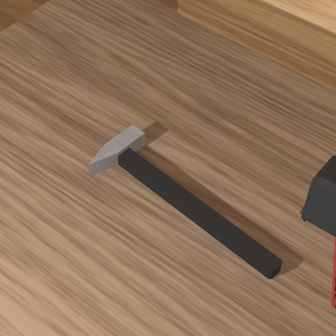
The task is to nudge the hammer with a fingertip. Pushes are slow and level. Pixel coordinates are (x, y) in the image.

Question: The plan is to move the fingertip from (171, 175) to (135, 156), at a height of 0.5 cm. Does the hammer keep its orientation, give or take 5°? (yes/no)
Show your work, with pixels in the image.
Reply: In the image, it goes mostly left.
The center of mass is at (130, 157).
The push's line passes through the center of mass.
Pushing left, through the center of mass, slides it with almost no turn.
Answer: yes
